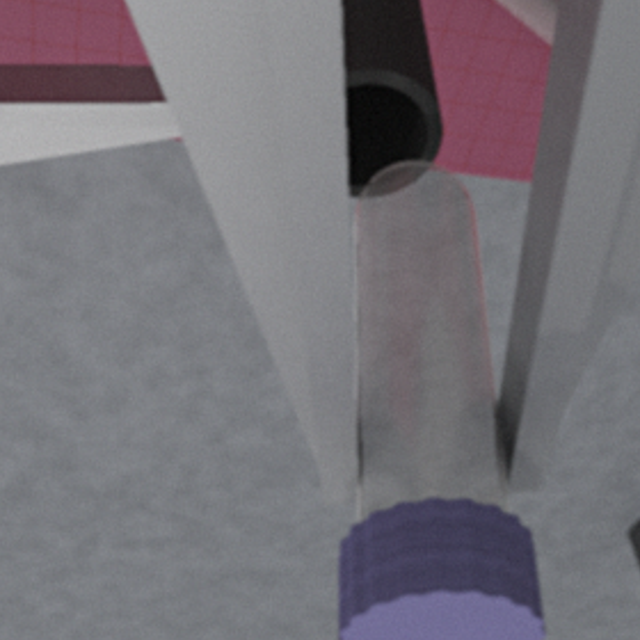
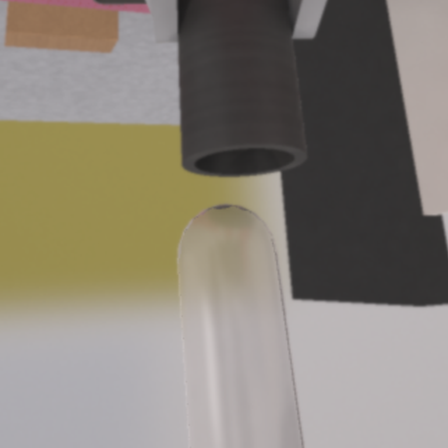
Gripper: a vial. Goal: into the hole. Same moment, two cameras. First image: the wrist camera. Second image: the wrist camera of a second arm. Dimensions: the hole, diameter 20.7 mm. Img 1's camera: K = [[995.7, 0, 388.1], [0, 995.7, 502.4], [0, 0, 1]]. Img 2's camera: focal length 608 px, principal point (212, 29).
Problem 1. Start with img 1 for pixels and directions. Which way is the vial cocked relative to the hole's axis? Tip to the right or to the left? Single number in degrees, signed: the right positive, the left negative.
3.1

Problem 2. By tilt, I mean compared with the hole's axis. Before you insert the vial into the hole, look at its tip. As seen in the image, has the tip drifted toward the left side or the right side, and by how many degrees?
The right side, 3.1 degrees

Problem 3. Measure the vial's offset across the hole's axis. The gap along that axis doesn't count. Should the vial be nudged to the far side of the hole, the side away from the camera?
No

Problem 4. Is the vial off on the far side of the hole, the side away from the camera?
Yes

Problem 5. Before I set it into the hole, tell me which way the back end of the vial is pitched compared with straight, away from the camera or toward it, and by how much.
Toward the camera by 2.5°

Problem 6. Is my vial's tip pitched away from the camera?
Yes.

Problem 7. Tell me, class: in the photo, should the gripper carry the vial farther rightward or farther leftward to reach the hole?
It should carry it farther leftward.
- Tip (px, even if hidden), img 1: (412, 186)
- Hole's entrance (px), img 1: (367, 137)
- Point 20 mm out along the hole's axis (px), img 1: (377, 220)
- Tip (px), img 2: (222, 206)
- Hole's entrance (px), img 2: (244, 162)
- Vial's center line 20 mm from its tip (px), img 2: (233, 311)
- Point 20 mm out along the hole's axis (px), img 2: (252, 266)
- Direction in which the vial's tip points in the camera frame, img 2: [-0.10, -0.86, 0.50]
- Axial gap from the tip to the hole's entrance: 7 mm
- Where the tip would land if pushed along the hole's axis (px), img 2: (220, 171)
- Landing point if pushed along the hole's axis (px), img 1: (408, 157)

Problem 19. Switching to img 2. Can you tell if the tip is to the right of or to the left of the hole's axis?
Left
